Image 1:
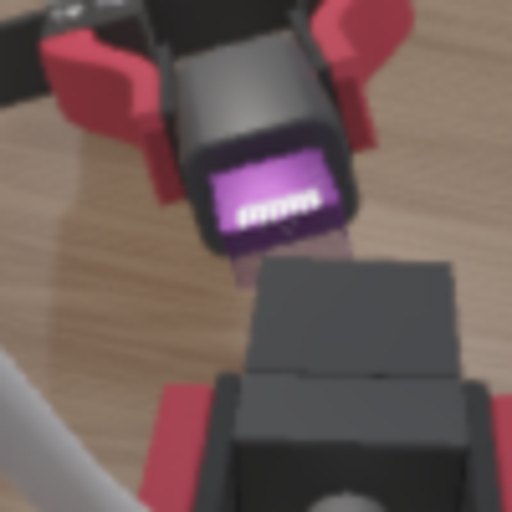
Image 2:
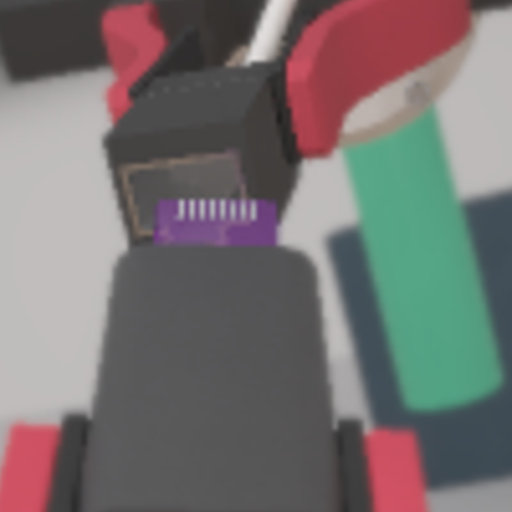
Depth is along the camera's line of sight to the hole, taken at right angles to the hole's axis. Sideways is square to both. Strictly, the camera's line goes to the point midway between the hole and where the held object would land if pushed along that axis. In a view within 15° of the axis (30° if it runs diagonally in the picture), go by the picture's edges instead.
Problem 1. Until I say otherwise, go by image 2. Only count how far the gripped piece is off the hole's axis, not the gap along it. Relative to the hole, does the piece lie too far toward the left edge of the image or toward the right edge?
It lies too far toward the right edge.
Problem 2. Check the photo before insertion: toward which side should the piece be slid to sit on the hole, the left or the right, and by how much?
The left, 4.5 mm
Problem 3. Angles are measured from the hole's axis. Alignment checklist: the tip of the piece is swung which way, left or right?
left
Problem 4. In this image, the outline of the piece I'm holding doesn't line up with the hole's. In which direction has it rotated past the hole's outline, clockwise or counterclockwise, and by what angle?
Clockwise, 14°.
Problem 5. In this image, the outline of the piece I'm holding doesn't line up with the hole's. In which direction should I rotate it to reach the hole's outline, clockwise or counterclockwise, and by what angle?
Counterclockwise, 14°.
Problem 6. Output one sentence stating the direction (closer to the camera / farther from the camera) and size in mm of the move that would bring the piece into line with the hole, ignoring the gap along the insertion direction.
Move it 4.8 mm farther from the camera.
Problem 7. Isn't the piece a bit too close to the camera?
Yes
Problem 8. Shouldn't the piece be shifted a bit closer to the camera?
No
